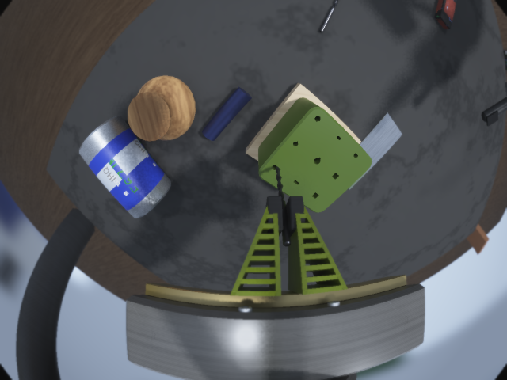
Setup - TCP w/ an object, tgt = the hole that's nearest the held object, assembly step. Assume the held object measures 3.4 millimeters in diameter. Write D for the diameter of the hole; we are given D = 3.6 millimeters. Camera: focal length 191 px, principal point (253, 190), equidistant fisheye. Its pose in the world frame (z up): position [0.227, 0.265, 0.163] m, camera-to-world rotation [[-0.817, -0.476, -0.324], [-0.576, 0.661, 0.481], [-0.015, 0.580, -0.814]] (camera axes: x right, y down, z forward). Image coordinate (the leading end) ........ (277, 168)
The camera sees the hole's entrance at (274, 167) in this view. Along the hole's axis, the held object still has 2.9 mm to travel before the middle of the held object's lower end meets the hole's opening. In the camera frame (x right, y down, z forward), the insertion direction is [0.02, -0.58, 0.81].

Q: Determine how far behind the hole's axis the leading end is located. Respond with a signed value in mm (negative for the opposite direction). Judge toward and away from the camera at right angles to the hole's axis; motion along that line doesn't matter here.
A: -1.1
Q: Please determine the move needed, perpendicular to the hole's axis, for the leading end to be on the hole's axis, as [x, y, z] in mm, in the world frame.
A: [0.6, 2.3, 0.0]
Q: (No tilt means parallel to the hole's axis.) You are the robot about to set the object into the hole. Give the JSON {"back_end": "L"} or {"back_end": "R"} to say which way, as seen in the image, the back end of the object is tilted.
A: {"back_end": "L"}
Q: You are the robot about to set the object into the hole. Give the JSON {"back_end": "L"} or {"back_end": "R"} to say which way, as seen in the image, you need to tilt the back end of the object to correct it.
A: {"back_end": "R"}
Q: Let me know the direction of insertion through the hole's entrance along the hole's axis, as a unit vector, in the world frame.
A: [0.00, 0.00, -1.00]
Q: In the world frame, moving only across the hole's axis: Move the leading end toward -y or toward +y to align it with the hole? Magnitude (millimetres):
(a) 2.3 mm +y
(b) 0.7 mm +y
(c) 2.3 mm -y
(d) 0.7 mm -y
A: a
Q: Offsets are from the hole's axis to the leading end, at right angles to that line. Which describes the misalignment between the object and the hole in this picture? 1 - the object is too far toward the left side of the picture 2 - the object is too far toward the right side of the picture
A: 2
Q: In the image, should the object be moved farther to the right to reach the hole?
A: No
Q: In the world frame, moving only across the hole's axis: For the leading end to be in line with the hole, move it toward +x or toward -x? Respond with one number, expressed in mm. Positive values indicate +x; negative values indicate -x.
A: 0.6
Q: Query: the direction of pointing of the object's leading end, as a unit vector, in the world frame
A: [0.03, -0.06, -1.00]
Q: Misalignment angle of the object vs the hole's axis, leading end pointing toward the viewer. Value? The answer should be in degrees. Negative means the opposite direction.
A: 4
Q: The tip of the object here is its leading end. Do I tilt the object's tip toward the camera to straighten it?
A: No.
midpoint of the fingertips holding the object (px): (282, 204)
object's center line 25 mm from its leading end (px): (281, 192)
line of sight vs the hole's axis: 29 degrees
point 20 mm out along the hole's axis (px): (277, 184)
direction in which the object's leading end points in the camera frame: [0.03, -0.63, 0.77]
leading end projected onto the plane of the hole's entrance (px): (277, 165)
